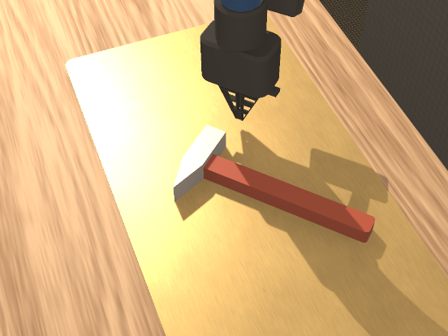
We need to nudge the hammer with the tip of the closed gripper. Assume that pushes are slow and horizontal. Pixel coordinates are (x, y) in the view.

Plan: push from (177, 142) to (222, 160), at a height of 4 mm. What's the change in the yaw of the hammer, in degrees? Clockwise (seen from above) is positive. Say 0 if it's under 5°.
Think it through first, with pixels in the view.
In the view, it goes mostly right.
The center of mass is at (209, 162). Projected to the push's height, it's at (209, 167).
The push's line passes above the center of mass.
Pushing right, above the center of mass, turns it clockwise.
Answer: 39
